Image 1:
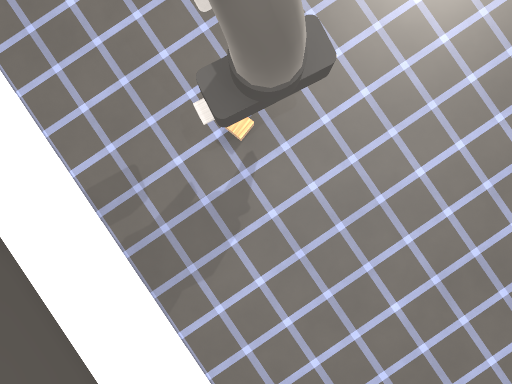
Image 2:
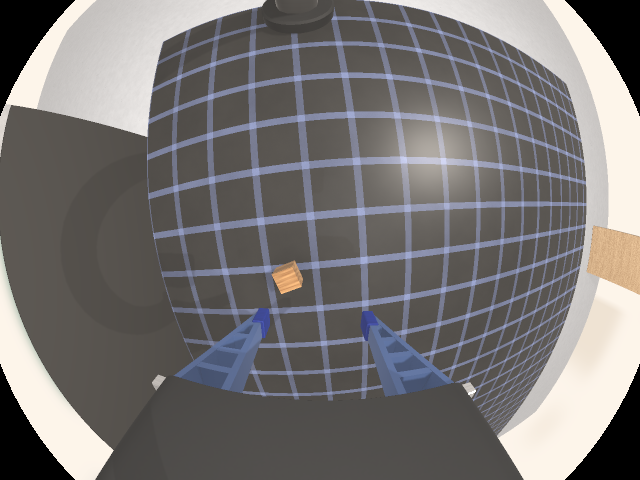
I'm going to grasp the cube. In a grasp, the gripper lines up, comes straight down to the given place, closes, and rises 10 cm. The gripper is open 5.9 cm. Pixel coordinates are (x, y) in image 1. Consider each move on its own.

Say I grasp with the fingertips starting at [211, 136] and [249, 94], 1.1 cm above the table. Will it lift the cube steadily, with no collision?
Yes.

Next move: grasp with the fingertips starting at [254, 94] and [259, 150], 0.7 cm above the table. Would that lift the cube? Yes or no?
No

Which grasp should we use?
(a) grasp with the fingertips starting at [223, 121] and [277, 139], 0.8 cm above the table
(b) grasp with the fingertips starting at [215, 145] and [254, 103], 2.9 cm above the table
(a)
